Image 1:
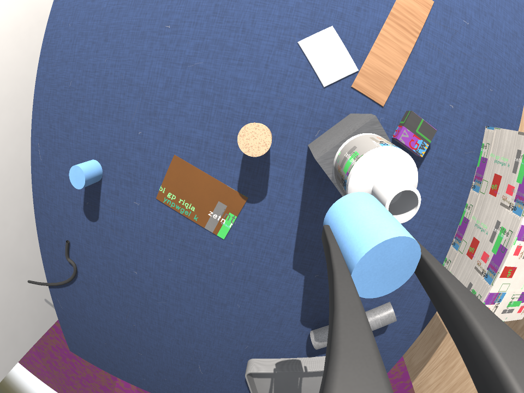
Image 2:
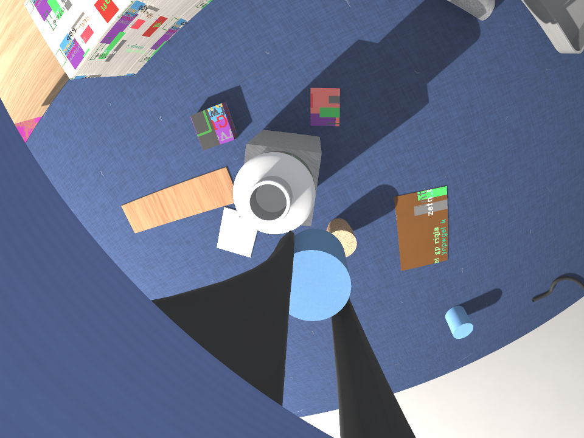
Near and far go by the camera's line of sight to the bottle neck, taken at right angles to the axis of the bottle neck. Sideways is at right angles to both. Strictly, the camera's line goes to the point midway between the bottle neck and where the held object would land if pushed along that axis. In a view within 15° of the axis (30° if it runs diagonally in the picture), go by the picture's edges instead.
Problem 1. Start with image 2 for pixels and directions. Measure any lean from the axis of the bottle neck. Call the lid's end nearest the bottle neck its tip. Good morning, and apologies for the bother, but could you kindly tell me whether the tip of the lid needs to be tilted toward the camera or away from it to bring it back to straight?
Toward
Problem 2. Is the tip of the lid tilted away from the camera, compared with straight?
Yes
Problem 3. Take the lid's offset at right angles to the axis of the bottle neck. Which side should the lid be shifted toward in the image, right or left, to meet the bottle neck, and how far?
Left, 25.3 mm
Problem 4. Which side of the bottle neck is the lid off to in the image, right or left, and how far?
Right, 25.3 mm
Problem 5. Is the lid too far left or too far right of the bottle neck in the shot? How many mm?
Right, 25.3 mm
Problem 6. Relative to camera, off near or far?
Far
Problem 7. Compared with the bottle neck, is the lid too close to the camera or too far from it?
Too far
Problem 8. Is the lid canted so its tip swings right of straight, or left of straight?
Right
